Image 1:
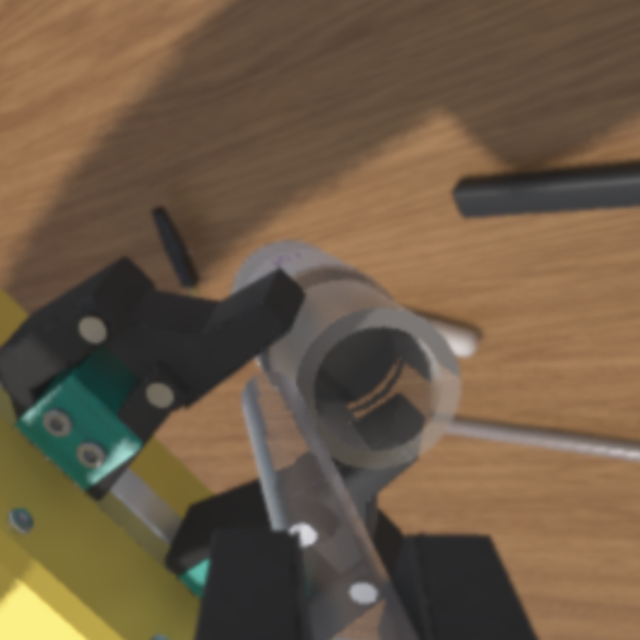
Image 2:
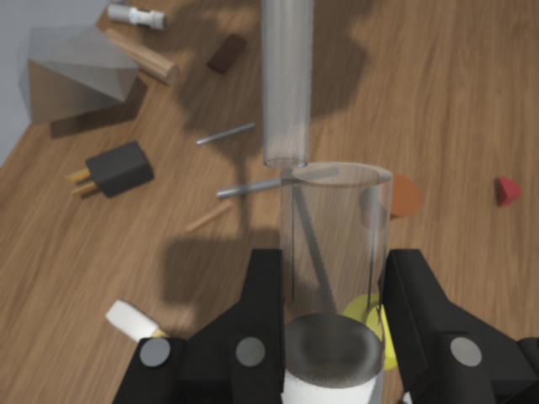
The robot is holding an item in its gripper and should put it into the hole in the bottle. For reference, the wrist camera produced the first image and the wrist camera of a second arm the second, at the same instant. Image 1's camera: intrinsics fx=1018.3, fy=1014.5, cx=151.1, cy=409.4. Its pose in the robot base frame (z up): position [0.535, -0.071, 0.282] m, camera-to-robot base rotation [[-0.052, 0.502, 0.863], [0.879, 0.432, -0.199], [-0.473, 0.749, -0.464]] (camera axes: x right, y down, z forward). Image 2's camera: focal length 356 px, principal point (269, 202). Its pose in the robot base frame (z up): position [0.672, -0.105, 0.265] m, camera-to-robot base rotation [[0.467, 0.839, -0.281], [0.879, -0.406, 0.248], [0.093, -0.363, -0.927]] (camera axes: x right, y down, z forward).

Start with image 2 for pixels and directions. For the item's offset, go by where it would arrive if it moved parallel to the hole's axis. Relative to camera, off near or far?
Near

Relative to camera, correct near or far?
Far

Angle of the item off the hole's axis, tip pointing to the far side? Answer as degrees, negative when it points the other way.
2

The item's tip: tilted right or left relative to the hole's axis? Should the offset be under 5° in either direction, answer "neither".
neither
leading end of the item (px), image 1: (270, 399)
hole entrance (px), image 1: (377, 389)
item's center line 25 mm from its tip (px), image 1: (291, 458)
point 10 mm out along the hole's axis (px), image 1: (393, 406)
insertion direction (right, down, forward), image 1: [0.01, -0.24, 0.97]
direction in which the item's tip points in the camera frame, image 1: [0.02, -0.27, 0.96]
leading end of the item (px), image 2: (285, 163)
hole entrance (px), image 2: (334, 173)
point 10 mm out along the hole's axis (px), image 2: (336, 123)
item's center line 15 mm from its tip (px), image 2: (286, 70)
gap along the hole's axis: 4.6 mm
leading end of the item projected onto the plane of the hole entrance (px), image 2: (285, 189)
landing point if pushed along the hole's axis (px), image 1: (266, 391)

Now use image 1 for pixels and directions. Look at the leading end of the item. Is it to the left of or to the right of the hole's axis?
left

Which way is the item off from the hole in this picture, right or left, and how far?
Left, 15.2 mm

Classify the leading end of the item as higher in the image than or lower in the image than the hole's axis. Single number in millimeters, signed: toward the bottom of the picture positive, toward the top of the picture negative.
0.3
